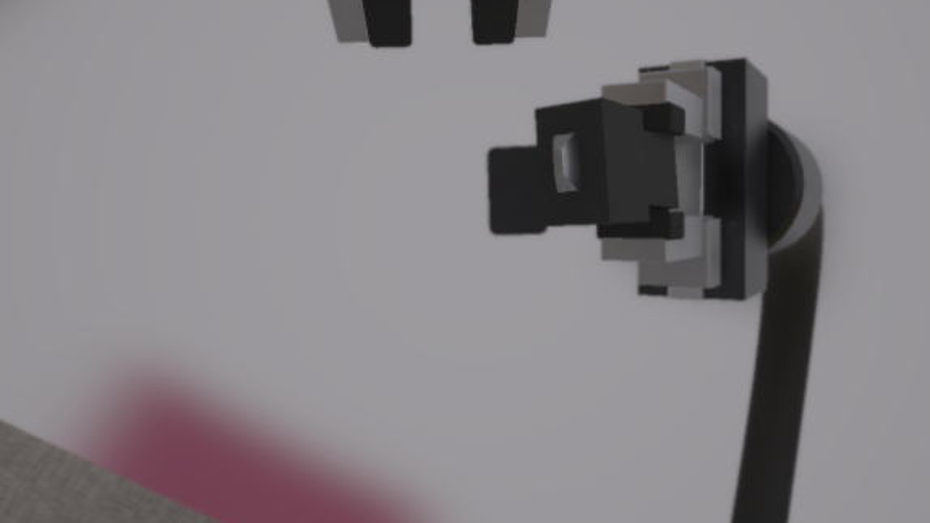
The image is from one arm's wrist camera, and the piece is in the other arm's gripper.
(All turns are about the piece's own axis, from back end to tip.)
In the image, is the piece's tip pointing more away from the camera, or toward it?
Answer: Toward
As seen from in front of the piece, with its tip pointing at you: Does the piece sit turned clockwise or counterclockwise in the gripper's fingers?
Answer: Counterclockwise
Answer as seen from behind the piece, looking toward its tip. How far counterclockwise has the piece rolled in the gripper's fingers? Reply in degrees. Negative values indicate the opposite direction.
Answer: -4
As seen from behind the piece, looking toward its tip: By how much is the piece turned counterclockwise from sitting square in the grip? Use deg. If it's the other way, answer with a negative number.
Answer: -4
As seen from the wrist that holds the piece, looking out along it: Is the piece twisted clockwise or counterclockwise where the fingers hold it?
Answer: Clockwise
